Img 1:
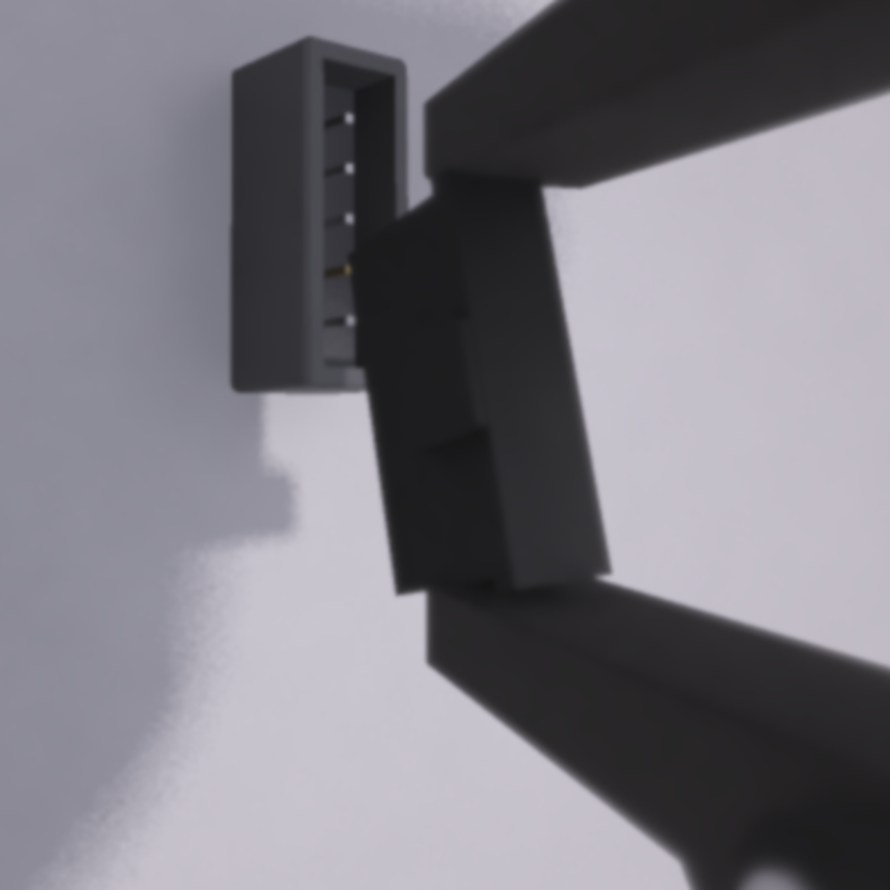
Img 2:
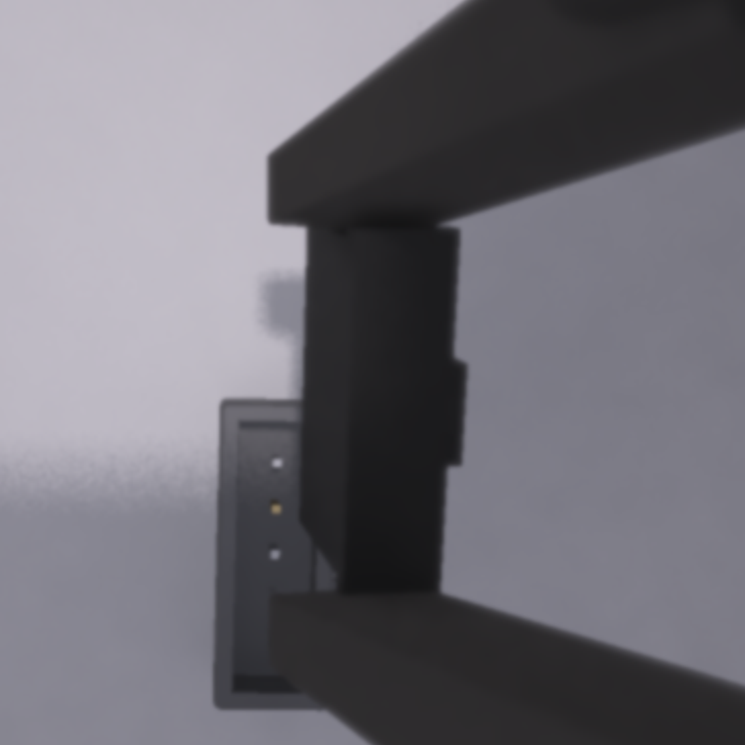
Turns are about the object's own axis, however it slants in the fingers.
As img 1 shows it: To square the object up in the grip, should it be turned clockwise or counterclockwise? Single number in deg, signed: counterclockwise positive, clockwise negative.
-2
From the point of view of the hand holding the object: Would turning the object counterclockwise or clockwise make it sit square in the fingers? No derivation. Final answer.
clockwise
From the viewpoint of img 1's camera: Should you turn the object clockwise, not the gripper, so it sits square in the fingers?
yes
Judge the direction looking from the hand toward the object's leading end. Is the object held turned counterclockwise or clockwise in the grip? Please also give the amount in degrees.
2° counterclockwise
